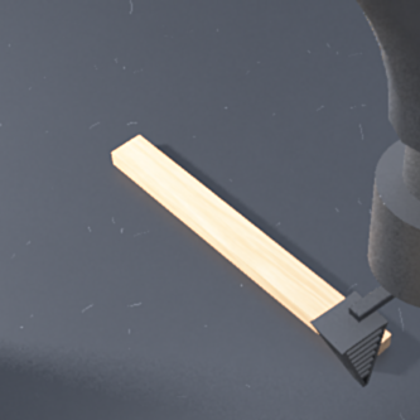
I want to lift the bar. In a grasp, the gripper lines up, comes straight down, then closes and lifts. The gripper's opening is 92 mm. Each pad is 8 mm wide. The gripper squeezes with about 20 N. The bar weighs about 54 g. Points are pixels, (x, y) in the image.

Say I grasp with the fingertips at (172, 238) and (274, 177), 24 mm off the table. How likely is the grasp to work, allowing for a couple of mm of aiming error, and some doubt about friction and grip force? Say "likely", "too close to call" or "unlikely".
unlikely
